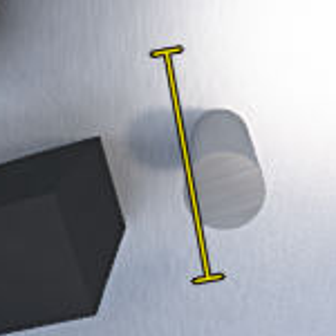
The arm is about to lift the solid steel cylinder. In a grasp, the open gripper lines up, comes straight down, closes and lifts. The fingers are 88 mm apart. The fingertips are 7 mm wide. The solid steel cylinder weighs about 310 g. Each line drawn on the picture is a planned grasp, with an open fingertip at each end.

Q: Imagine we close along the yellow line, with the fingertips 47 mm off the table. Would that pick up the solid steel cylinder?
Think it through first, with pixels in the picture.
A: Open fingertips: (166, 51) and (208, 278)
Way in: clear.
The fingers overlap it by 31 mm from their tips.
They meet a corner or a slope.
That's too steep for friction to hold.
Answer: No
